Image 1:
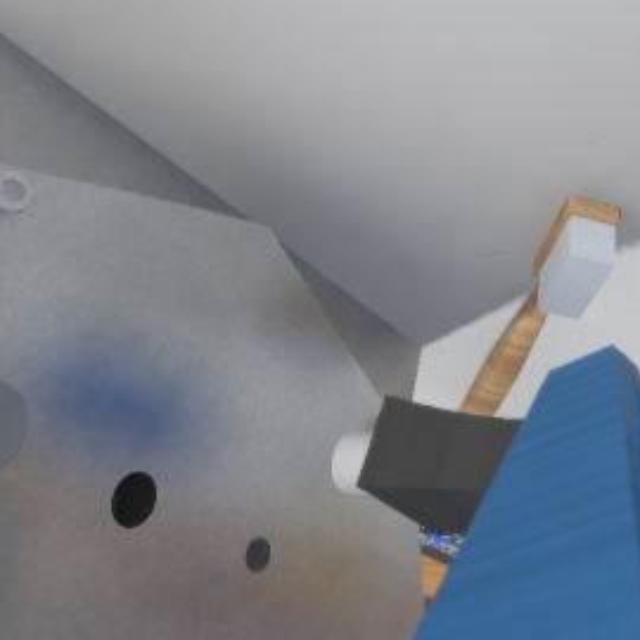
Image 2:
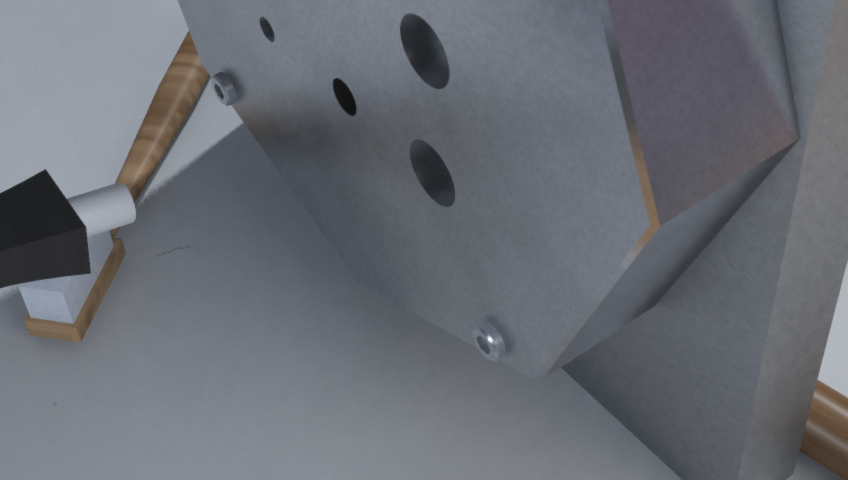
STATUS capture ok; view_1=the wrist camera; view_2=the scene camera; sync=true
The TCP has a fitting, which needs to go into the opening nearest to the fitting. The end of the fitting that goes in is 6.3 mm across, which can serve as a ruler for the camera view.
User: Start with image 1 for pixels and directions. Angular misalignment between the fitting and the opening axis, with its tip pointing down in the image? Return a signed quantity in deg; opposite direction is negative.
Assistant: -10.0
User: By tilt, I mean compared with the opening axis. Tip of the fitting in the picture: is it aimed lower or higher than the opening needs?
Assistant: higher
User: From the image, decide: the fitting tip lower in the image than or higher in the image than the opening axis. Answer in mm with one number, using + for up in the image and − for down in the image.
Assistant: 0
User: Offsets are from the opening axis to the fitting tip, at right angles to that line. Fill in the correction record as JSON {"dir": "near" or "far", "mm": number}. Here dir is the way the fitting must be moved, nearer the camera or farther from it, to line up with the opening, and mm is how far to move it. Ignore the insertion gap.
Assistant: {"dir": "near", "mm": 2}
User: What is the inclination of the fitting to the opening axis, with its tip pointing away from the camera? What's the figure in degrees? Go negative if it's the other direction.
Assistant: 1.1
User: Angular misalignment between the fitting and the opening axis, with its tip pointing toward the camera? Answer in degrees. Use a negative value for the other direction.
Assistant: -1.1
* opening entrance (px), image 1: (134, 499)
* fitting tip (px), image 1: (350, 461)
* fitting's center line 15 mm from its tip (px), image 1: (454, 469)
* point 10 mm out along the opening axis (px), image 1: (181, 490)
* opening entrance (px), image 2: (344, 97)
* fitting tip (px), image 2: (127, 202)
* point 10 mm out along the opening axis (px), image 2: (291, 124)
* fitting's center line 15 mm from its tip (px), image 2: (30, 232)
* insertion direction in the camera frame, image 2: [0.80, -0.46, 0.39]
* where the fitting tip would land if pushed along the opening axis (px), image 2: (338, 93)
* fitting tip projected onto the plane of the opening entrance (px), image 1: (145, 500)
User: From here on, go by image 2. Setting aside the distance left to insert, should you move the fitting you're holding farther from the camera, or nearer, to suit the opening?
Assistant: Nearer
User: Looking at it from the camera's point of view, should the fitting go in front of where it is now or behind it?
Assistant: front
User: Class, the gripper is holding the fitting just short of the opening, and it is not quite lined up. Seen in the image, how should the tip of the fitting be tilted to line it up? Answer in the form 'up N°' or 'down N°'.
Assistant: up 9.2°
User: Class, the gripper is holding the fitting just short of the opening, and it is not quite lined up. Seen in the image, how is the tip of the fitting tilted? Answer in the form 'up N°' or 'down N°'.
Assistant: down 9.2°
